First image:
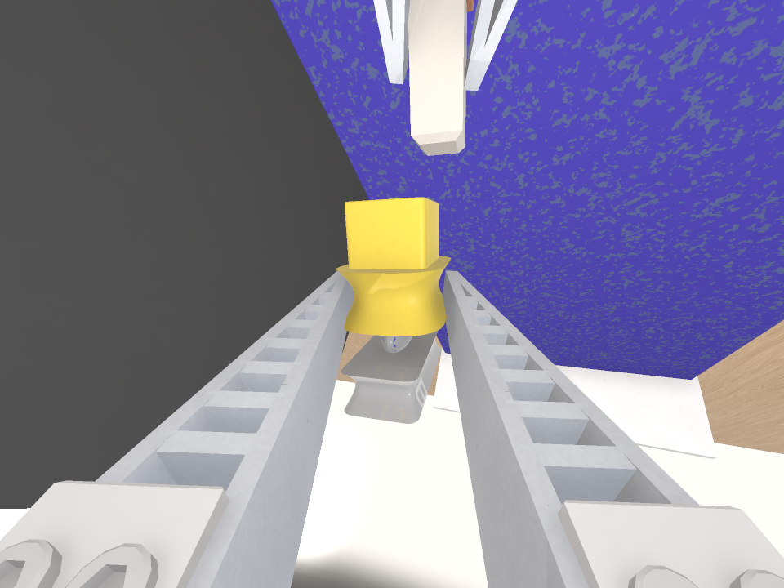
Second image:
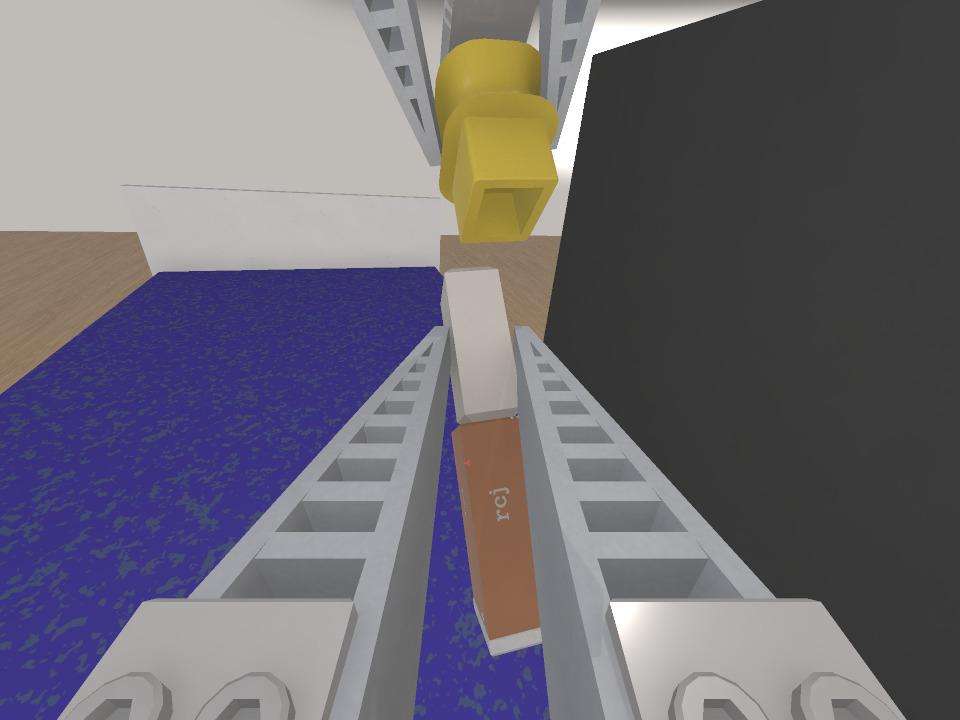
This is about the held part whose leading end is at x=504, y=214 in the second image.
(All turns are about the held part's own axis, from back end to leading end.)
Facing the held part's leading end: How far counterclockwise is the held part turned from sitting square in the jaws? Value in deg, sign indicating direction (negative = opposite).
-14.8
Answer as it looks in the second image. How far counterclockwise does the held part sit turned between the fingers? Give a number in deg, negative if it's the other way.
-14.8
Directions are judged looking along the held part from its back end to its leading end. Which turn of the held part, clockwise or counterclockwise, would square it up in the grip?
clockwise
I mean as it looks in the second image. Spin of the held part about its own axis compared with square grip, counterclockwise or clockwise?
clockwise
